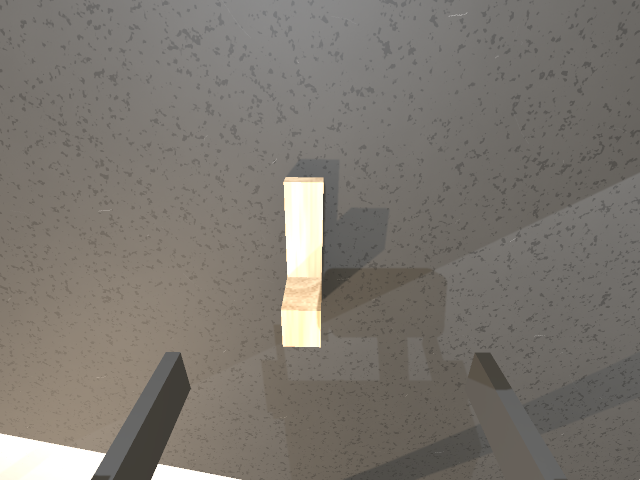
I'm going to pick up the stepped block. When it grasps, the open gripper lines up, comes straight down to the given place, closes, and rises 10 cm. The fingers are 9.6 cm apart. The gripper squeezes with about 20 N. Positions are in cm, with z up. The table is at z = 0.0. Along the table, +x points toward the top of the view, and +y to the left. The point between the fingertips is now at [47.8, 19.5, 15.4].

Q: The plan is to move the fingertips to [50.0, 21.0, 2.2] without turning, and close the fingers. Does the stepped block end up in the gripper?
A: No.

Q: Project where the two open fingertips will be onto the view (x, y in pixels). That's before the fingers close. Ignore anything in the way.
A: [235, 188] and [375, 187]
